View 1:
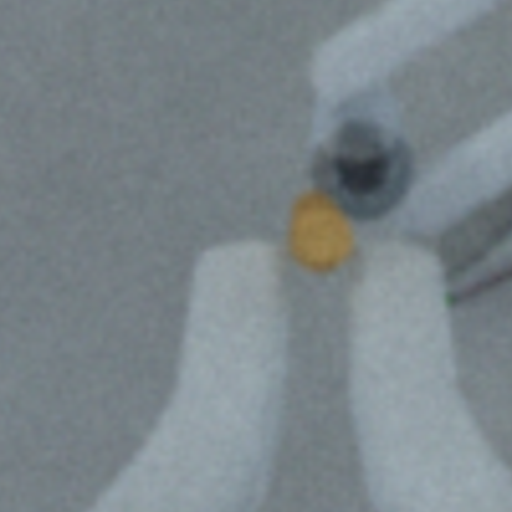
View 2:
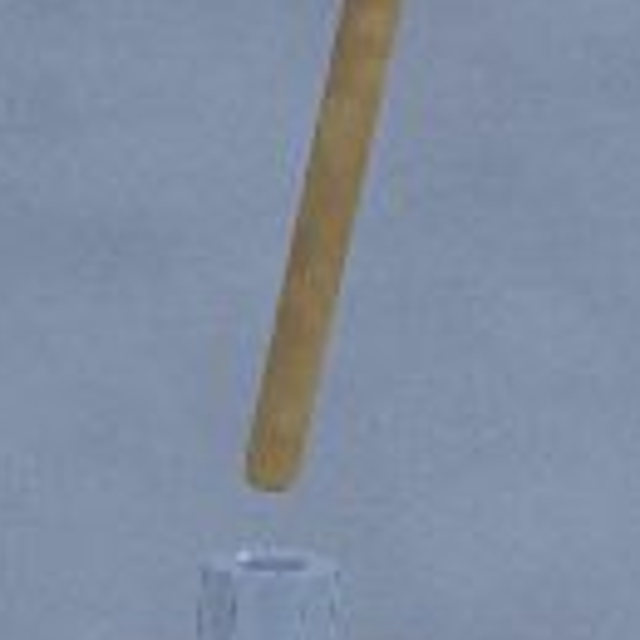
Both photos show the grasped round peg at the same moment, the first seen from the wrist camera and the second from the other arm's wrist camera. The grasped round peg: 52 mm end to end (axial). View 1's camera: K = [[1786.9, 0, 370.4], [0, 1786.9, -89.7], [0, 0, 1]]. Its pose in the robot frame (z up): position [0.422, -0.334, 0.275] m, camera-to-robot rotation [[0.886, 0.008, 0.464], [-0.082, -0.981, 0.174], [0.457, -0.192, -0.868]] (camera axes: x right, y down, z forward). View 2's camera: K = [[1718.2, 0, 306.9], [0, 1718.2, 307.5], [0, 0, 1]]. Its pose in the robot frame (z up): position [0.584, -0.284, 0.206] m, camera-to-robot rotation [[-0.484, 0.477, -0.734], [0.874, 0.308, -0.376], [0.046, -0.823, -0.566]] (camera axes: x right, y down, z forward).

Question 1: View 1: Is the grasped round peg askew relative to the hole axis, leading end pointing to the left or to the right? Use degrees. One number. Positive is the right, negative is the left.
-1
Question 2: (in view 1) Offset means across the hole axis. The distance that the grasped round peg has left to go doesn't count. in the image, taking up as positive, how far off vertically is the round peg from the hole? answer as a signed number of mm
-3 mm
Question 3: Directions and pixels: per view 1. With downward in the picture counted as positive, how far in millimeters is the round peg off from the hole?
+3 mm
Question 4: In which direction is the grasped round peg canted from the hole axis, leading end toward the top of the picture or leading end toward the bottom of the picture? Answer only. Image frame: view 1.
Down
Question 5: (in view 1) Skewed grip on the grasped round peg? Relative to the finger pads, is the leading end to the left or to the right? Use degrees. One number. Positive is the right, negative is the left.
-1
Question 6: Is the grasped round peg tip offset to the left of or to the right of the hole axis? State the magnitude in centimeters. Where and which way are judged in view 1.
0.5 cm left
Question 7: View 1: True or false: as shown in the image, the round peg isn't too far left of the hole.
False
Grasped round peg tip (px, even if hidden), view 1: (313, 213)
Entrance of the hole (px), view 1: (361, 170)
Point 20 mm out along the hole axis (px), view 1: (366, 215)
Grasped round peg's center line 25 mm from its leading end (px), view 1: (316, 224)
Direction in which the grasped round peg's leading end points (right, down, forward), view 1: [-0.04, 0.13, 0.99]
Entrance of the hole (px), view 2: (270, 562)
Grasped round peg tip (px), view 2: (267, 486)
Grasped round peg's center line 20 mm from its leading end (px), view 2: (322, 231)
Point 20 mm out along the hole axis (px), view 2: (286, 290)
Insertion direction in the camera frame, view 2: [-0.06, 0.99, 0.09]
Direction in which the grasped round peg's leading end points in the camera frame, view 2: [-0.21, 0.96, 0.18]
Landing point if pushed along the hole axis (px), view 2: (264, 544)
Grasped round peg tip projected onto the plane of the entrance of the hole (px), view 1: (314, 203)
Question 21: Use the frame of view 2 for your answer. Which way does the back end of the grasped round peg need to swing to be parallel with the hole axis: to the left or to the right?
Left
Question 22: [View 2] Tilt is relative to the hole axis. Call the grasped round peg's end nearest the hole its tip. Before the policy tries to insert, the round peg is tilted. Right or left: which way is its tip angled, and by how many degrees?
Left, 9 degrees
